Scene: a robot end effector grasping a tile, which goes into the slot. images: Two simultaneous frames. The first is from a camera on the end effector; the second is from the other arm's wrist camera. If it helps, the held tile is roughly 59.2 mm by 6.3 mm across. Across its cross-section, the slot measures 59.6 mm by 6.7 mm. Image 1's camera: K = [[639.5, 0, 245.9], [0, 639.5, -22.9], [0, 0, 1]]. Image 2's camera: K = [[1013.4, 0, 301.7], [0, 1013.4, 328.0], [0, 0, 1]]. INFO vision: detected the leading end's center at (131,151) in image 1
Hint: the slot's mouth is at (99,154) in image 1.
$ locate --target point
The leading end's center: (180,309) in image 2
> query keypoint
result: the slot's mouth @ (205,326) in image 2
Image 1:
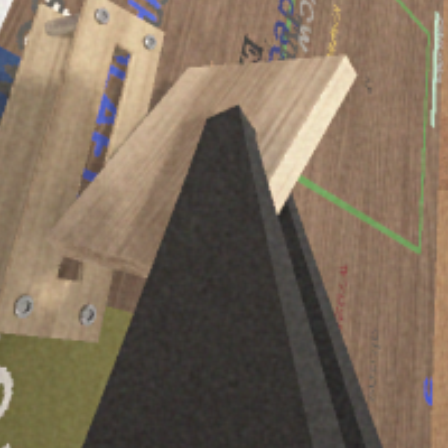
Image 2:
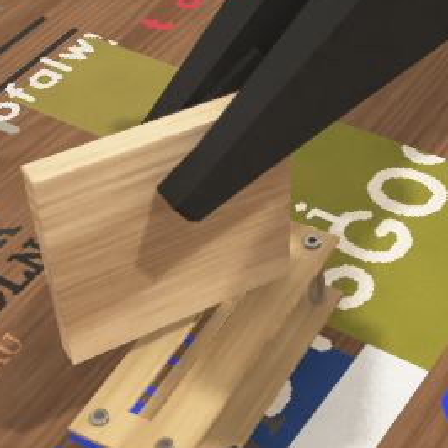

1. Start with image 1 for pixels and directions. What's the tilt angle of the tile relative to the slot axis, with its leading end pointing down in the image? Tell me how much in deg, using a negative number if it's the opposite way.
-3
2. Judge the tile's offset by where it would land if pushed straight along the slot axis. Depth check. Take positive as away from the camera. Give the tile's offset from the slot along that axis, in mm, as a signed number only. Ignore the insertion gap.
+5.4
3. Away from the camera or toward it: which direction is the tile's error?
Away from the camera.
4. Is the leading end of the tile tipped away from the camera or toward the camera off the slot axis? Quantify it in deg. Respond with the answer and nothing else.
Away, 5°
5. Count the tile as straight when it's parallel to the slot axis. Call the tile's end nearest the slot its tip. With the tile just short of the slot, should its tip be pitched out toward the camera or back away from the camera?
Out toward the camera
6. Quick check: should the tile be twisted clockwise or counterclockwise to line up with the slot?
counterclockwise
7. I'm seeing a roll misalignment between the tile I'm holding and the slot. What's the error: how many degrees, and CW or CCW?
29° CW
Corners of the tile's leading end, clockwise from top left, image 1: (187,67), (198,84), (60,255), (44,237)
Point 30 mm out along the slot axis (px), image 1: (184,150)
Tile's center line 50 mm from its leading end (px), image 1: (277,158)
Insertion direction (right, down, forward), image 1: [-0.79, 0.19, 0.59]
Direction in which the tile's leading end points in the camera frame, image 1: [-0.73, 0.15, 0.66]
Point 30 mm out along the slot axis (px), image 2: (186,241)
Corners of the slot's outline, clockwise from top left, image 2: (253,244), (275,251), (150,419), (126,409)
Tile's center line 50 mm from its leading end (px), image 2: (164,147)
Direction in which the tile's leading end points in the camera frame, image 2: [-0.02, 0.67, 0.74]
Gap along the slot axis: 5.9 mm
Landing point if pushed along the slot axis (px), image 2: (184,325)
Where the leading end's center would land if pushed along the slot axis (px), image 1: (116,151)
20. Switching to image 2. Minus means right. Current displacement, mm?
5.1 mm
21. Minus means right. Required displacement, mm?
-5.1 mm
